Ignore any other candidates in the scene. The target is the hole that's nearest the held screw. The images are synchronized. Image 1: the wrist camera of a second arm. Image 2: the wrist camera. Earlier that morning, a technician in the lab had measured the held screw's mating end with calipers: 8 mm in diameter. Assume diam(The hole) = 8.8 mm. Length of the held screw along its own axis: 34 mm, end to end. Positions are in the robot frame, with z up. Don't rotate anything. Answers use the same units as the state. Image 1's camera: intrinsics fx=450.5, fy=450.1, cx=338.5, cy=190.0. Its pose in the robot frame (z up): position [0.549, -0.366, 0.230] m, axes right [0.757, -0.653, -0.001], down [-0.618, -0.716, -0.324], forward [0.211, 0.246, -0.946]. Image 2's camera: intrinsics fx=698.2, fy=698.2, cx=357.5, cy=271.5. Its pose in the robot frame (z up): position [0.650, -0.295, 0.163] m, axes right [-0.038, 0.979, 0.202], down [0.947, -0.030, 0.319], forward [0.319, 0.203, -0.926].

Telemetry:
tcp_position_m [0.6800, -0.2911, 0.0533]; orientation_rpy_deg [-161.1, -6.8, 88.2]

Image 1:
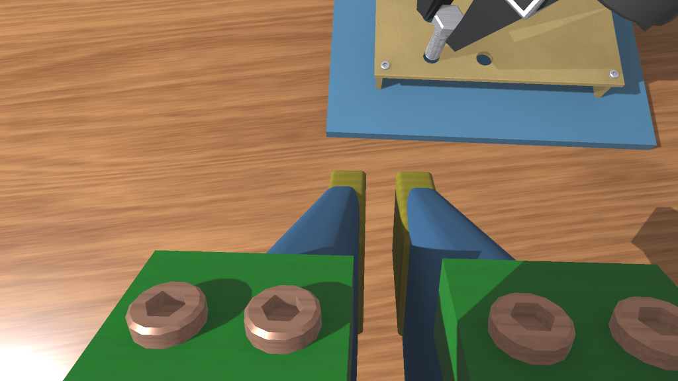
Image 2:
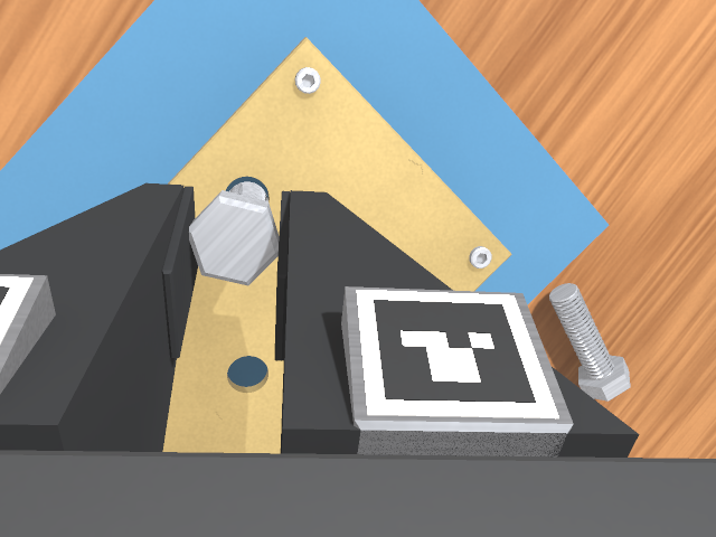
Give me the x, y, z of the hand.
[0.6800, -0.2911, 0.0533]
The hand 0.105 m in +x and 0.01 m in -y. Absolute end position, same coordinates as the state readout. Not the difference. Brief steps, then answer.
Now at [0.6800, -0.2911, 0.0533]
Move by [0.1050, -0.0100, 0.0000]
x: 0.6800 + 0.1050 = 0.7850
y: -0.2911 - 0.0100 = -0.3011
z: 0.0533 + 0.0000 = 0.0533
=> [0.7850, -0.3011, 0.0533]
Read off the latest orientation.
[-161.1, -6.8, 88.2]
